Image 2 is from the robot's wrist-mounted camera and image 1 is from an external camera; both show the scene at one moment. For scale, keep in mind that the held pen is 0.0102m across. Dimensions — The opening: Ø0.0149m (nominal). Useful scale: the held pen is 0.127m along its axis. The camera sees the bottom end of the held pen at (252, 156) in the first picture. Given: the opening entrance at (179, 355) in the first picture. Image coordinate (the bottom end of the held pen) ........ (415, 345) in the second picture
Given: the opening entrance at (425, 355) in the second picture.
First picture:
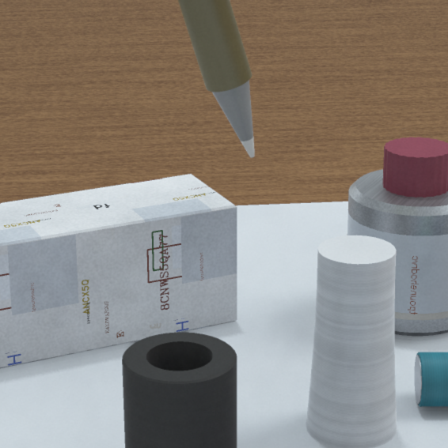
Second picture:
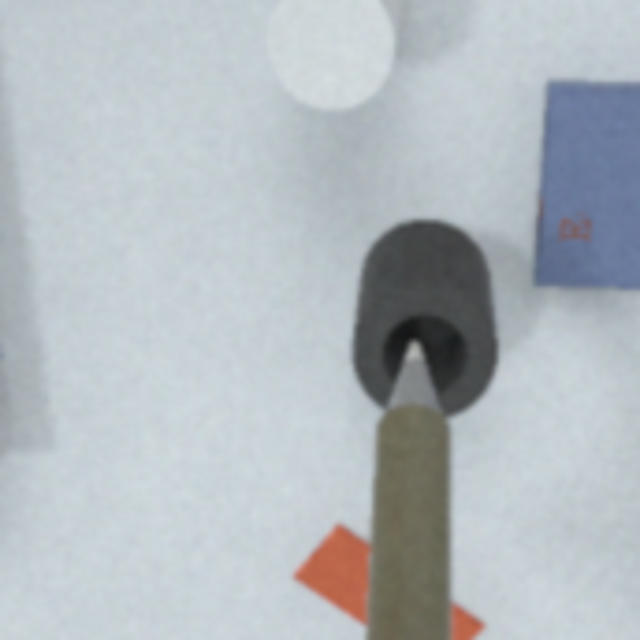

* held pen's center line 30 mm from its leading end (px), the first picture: (213, 30)
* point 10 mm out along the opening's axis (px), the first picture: (178, 315)
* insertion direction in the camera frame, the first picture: [0.01, 0.93, 0.36]
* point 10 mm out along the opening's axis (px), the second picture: (424, 377)
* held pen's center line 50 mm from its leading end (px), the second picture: (409, 611)
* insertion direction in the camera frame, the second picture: [0.00, -0.52, 0.86]
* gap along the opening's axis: 0.0436 m
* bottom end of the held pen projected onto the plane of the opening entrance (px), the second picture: (417, 250)
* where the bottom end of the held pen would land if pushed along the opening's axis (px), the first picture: (252, 337)
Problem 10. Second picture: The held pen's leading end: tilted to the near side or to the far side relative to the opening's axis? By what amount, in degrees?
near side, 17°
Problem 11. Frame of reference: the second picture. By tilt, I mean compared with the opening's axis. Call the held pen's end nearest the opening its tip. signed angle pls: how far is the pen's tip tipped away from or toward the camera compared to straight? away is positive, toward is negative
-17°
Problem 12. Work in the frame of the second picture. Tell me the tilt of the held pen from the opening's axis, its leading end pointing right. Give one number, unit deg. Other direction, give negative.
0
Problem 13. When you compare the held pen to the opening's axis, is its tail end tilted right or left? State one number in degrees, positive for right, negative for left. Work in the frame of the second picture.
0
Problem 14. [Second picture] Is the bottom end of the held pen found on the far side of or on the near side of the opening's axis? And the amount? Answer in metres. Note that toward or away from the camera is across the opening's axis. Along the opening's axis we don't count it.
near side, 0.0186 m
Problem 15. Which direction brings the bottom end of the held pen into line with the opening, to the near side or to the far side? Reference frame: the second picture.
far side
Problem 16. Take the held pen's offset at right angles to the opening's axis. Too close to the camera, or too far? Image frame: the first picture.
Too far.
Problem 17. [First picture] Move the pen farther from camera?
No
